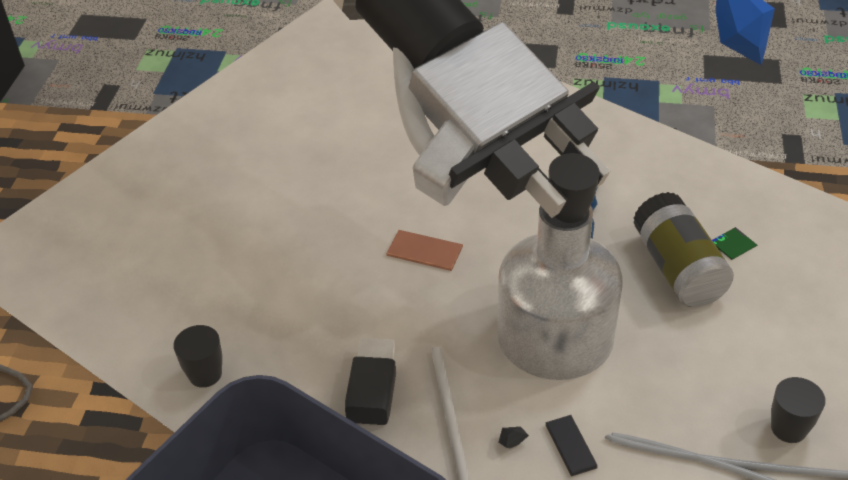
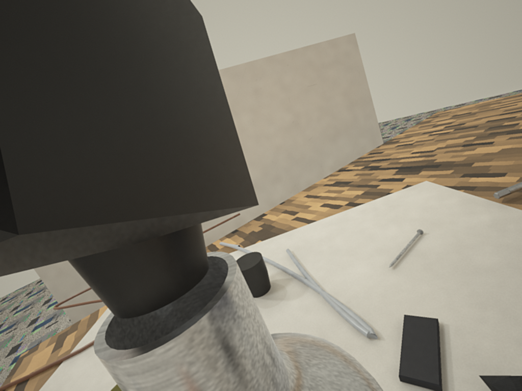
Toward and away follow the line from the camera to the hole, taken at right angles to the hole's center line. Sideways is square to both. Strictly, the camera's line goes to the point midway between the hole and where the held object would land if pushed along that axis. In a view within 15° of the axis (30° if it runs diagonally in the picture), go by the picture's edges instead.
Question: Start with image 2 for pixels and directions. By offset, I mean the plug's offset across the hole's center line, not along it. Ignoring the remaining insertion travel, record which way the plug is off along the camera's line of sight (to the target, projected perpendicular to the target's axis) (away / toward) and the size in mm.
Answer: Away, 2 mm

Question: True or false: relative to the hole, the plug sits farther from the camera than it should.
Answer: True

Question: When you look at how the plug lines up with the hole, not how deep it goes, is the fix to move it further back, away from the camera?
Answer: No

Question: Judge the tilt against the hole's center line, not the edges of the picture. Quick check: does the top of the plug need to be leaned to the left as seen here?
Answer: Yes.
